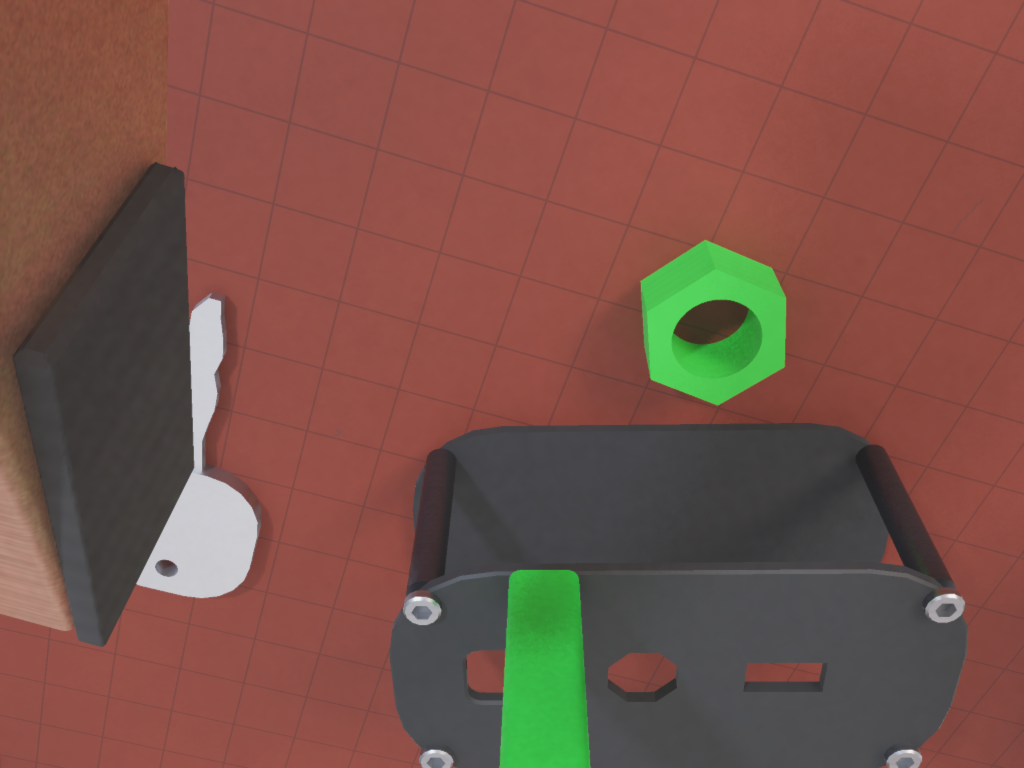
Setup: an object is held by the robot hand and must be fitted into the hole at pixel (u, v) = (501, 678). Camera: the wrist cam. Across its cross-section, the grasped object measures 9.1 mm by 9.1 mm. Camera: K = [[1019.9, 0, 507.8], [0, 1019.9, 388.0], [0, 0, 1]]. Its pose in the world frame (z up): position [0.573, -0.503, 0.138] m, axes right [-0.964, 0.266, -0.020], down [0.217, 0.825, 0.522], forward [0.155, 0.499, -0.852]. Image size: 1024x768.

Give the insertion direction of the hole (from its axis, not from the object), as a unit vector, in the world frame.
[0.00, 0.00, -1.00]
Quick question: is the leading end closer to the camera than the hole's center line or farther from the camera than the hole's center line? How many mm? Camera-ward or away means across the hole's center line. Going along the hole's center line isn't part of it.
17.2 mm closer
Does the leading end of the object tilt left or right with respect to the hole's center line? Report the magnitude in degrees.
1° right
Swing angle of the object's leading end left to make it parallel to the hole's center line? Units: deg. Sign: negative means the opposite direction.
1
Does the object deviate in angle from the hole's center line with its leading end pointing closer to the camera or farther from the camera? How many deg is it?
8° farther
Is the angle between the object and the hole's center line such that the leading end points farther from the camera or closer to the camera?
farther
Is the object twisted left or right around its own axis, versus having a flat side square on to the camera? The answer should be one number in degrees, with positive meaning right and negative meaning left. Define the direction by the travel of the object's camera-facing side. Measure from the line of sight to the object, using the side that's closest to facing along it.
0
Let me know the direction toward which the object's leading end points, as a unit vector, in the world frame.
[0.03, 0.14, -0.99]
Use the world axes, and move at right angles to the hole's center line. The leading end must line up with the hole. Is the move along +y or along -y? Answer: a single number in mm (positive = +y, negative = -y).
15.1
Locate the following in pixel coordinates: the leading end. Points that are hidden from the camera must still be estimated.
x=544, y=597
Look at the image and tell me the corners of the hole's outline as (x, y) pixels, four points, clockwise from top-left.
x=464, y=652, x=537, y=652, x=537, y=702, x=468, y=702
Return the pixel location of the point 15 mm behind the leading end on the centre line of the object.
x=544, y=670
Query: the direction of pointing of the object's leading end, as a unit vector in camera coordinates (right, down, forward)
[0.03, -0.39, 0.92]
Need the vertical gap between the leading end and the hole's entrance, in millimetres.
1.7
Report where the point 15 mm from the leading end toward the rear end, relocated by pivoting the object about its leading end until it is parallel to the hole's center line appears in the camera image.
x=545, y=684
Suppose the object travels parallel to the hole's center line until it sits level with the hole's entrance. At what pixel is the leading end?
x=544, y=588
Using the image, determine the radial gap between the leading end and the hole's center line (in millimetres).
18.2
